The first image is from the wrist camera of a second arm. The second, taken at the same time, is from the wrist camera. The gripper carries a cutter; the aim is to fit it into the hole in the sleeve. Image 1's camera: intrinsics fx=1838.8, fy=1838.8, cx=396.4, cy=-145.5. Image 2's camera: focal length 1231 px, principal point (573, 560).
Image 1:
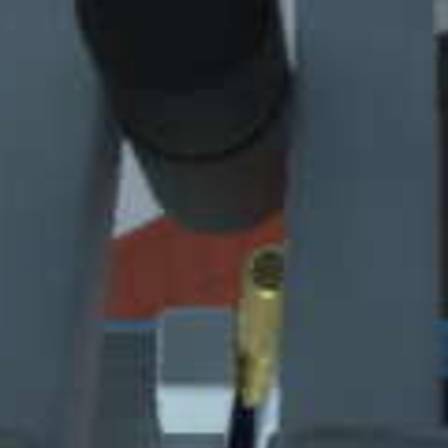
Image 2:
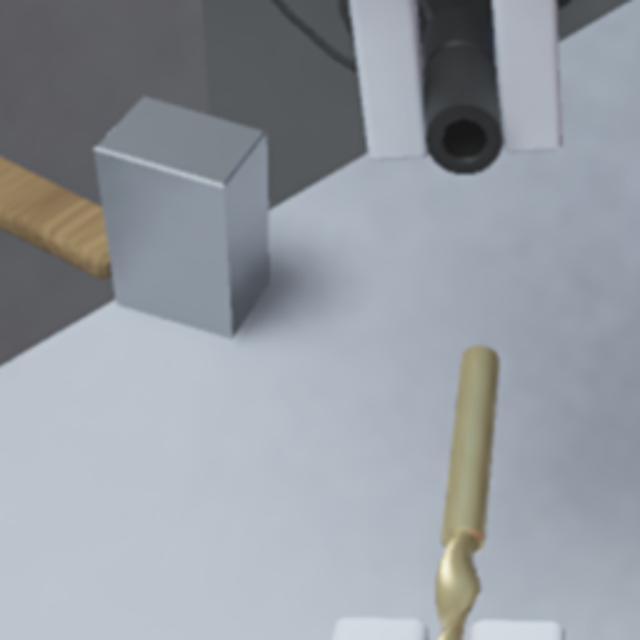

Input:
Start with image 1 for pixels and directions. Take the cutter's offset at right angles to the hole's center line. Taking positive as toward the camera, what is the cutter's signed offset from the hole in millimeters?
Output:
-2.7 mm
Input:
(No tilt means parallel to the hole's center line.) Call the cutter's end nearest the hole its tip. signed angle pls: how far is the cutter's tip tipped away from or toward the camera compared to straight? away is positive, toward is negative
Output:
-2.6°
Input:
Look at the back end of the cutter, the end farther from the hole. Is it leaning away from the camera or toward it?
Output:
Away
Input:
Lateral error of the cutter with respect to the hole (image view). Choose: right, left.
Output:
Right
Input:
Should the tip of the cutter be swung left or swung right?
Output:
It should be swung left.
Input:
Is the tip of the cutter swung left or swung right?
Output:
It's swung right.
